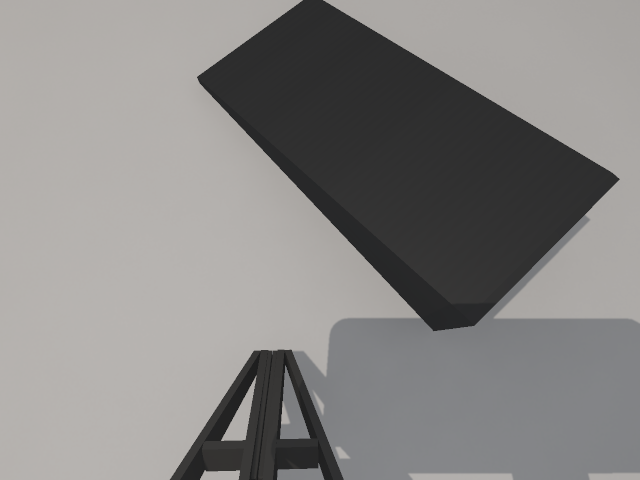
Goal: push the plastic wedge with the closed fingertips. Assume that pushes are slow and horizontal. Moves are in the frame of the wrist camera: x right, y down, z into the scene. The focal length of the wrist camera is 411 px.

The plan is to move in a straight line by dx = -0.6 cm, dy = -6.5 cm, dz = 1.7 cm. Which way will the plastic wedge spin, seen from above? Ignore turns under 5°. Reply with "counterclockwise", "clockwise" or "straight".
clockwise
